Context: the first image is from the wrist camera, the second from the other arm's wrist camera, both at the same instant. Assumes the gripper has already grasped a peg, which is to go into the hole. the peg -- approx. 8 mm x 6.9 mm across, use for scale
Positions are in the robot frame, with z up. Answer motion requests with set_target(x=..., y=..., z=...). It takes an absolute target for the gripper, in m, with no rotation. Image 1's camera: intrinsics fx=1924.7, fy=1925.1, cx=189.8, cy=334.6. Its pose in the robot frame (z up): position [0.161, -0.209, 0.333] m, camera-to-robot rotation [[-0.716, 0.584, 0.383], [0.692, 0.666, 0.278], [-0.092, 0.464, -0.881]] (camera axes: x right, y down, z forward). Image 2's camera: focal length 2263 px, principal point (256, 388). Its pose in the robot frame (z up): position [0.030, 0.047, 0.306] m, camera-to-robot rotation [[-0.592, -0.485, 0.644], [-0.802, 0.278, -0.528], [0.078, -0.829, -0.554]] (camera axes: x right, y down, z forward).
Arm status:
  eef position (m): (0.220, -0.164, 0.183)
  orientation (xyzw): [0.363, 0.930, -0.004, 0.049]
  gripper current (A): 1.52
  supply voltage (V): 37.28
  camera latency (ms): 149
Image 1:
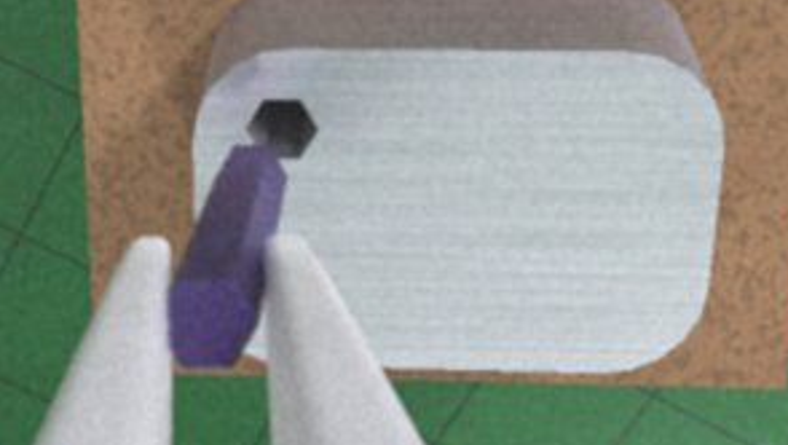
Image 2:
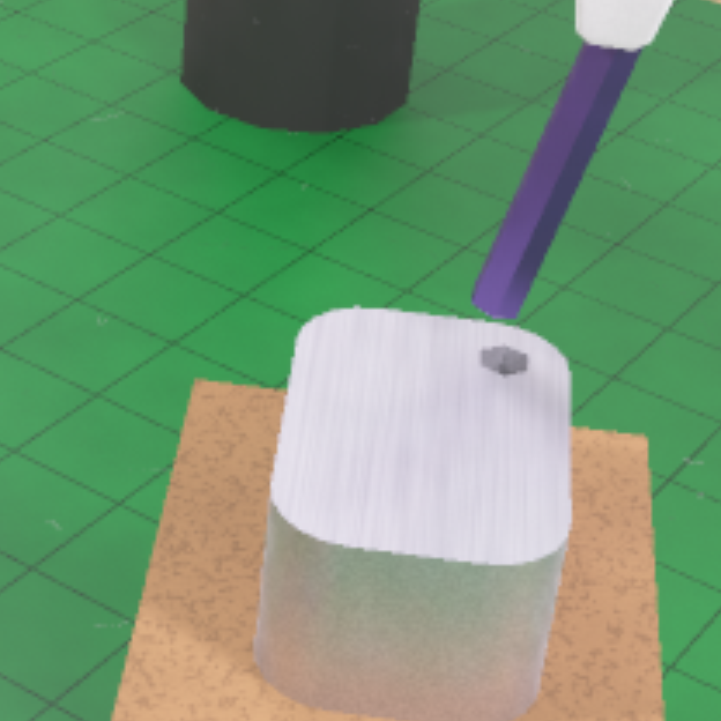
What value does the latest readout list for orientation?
[0.363, 0.930, -0.004, 0.049]

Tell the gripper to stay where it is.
set_target(x=0.220, y=-0.164, z=0.183)
